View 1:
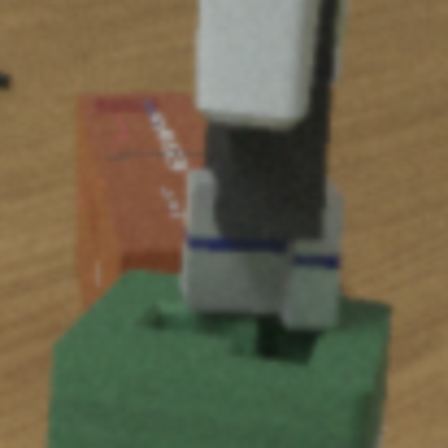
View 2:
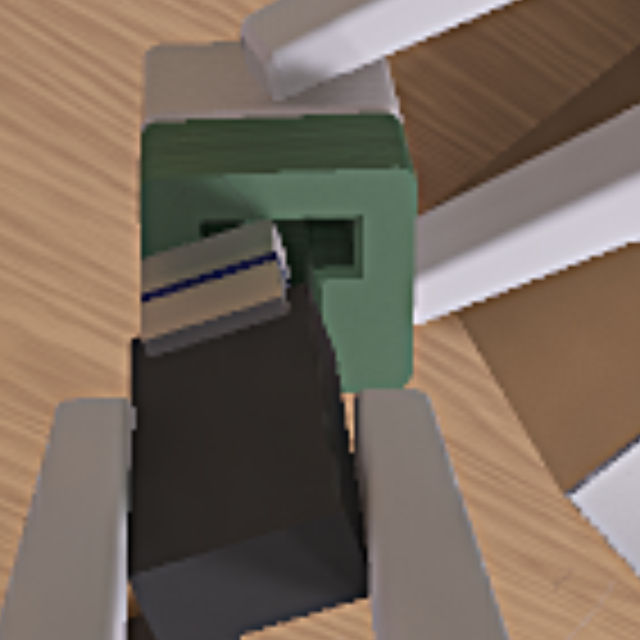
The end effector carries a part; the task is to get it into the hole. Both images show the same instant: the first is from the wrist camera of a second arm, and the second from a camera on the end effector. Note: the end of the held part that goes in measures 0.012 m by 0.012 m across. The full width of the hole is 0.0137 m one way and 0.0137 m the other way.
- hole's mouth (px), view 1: x=234, y=324
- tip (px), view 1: x=252, y=304
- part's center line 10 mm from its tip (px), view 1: x=260, y=187
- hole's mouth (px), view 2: x=279, y=288
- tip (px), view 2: x=228, y=287
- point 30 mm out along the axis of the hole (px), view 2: x=306, y=565
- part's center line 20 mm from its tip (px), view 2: x=242, y=459
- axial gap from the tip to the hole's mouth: 0.0005 m
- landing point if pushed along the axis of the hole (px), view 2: x=227, y=283
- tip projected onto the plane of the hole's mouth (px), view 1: x=252, y=310
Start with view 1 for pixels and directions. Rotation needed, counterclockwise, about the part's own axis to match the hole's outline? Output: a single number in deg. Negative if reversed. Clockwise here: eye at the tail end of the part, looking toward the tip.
-18
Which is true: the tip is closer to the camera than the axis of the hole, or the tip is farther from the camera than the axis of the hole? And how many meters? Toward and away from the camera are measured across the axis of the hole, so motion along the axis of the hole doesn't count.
0.0044 m farther
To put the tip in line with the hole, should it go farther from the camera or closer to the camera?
closer
